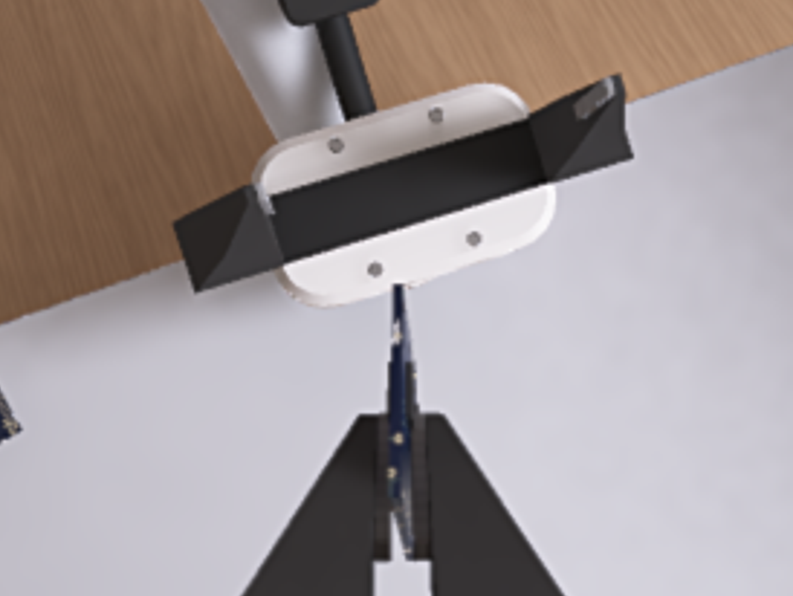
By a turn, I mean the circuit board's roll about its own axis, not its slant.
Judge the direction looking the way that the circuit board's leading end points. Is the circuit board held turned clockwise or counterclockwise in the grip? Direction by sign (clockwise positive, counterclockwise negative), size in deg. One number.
-4.3

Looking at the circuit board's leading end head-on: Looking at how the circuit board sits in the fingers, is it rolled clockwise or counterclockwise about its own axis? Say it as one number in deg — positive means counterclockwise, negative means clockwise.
-4.3

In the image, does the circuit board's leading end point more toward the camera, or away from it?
Away
